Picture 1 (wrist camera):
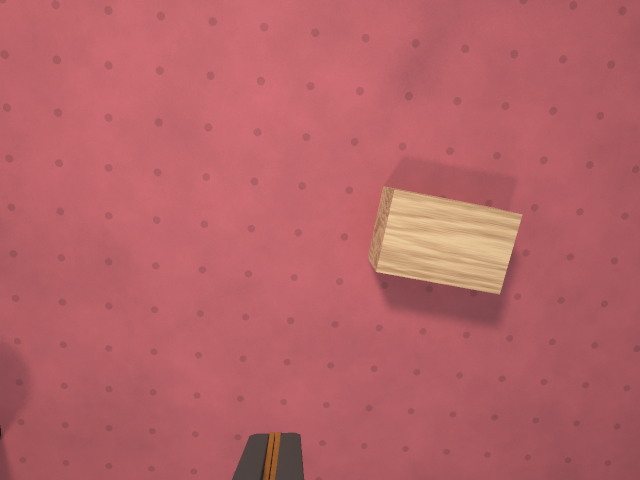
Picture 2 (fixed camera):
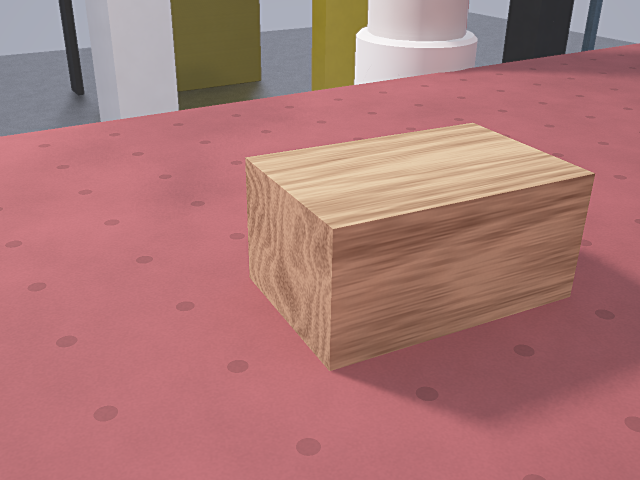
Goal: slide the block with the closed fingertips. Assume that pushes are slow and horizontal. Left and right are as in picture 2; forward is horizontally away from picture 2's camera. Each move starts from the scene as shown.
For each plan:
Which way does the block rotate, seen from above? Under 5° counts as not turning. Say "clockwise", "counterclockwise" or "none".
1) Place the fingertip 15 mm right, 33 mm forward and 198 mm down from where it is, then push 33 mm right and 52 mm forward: clockwise
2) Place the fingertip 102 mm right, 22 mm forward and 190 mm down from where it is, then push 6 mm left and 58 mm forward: counterclockwise
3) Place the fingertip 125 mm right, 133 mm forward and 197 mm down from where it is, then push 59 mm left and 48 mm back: counterclockwise
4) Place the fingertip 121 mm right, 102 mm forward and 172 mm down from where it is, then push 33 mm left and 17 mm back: none
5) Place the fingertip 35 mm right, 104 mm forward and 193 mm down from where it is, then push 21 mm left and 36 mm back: counterclockwise
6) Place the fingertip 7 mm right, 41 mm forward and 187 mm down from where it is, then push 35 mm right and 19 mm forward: none
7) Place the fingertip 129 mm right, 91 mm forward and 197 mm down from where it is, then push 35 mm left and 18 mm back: clockwise
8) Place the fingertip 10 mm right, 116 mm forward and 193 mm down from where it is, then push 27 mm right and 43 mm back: counterclockwise
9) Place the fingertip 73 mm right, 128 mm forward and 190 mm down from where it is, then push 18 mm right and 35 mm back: clockwise
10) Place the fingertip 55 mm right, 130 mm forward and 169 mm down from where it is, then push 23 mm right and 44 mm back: clockwise
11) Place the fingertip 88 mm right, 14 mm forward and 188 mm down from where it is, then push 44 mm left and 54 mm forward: clockwise
